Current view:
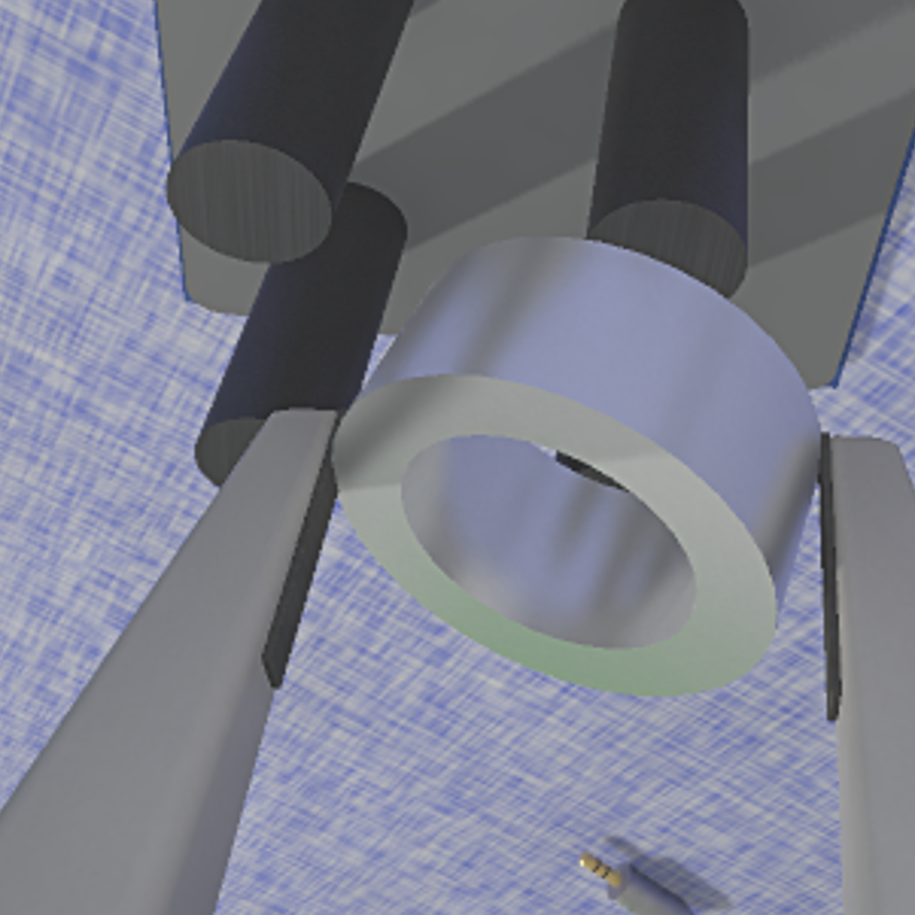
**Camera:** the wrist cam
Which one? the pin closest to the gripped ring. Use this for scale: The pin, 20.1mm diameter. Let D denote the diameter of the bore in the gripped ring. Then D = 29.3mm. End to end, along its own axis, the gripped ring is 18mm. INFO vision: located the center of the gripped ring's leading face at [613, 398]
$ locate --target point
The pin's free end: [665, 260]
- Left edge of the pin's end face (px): [584, 253]
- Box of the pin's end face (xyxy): [584, 199, 747, 317]
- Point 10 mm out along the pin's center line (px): [661, 322]
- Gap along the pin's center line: 27.2 mm
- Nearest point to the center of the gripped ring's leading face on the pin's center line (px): [651, 446]
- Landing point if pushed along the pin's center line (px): [633, 215]

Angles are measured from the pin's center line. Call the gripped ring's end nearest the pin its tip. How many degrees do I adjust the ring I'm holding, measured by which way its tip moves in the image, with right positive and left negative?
-16°

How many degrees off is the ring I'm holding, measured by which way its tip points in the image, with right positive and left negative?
16°

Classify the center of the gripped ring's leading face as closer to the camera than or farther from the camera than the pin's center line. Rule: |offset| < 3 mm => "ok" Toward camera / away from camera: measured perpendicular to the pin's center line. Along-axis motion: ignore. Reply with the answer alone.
Closer

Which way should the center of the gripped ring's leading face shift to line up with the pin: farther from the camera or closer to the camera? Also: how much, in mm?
7.1 mm farther
